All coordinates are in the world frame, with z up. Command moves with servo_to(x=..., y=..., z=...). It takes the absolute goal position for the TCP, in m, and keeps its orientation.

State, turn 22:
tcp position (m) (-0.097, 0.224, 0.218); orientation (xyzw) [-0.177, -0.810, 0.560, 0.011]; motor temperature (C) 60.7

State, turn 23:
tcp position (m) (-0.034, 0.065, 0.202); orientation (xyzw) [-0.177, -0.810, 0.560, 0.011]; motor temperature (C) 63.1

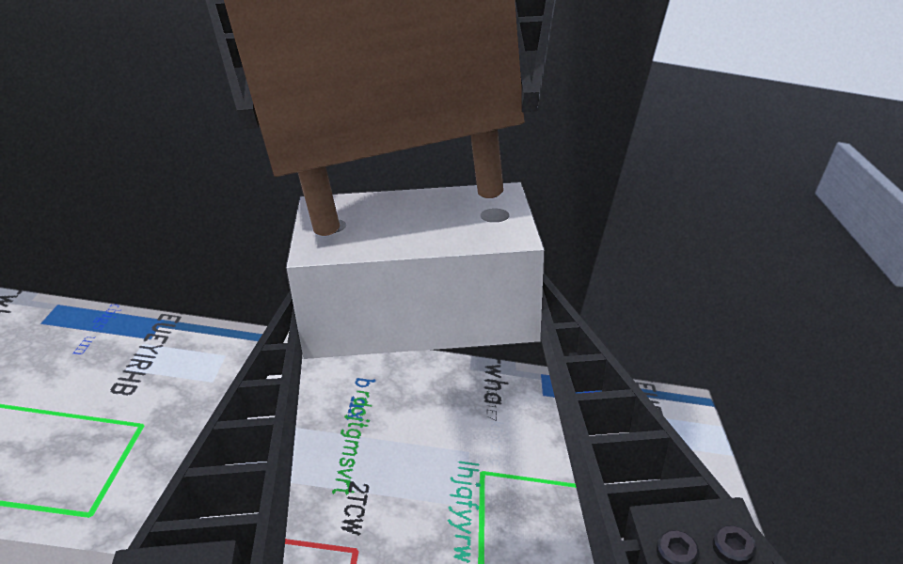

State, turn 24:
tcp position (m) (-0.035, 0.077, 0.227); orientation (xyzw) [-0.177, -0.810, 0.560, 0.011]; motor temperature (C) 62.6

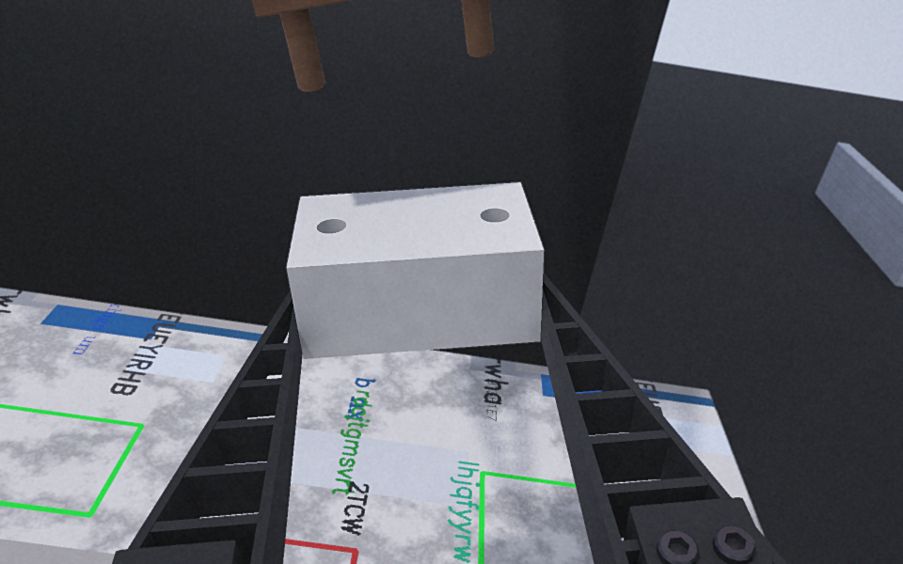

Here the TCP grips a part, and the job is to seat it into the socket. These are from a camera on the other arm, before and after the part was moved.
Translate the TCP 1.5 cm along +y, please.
servo_to(x=-0.035, y=0.092, z=0.227)
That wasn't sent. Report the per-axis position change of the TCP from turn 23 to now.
(-0.001, 0.012, 0.025)
